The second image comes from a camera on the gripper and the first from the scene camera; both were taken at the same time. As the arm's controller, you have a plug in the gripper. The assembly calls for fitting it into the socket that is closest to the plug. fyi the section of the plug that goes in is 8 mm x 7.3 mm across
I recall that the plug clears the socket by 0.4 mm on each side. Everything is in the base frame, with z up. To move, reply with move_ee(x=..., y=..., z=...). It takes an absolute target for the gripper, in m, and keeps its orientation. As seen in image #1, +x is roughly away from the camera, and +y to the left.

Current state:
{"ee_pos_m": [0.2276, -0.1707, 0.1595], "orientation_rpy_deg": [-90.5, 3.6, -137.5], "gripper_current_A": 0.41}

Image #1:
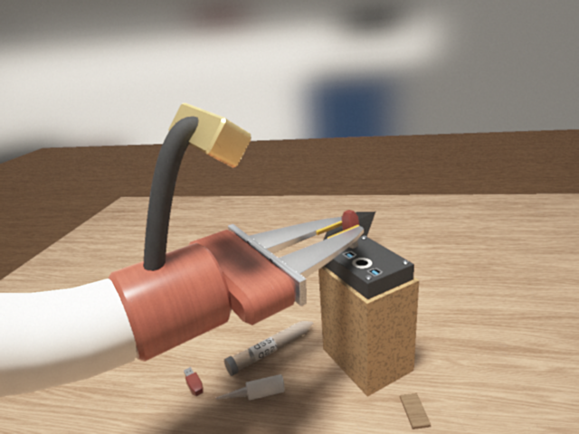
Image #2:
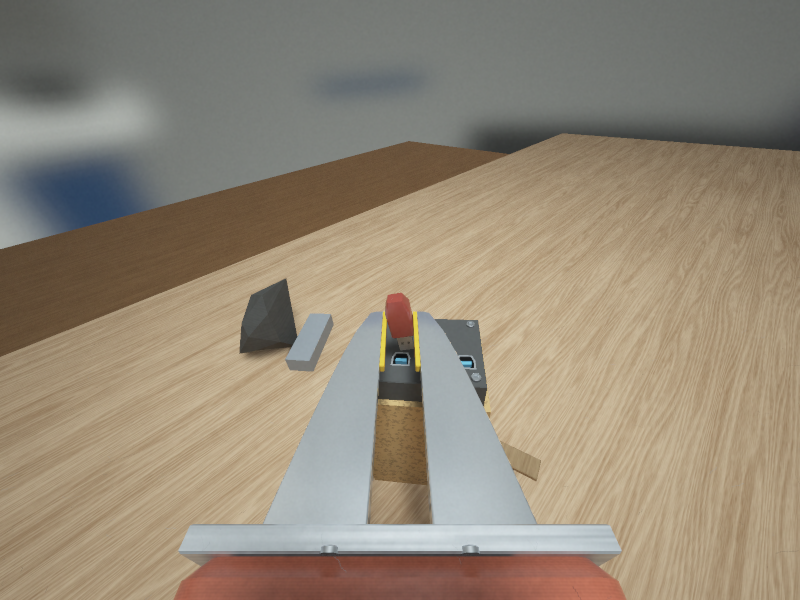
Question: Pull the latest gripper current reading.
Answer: 0.41 A

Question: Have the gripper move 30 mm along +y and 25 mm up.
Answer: move_ee(x=0.2276, y=-0.1407, z=0.1845)
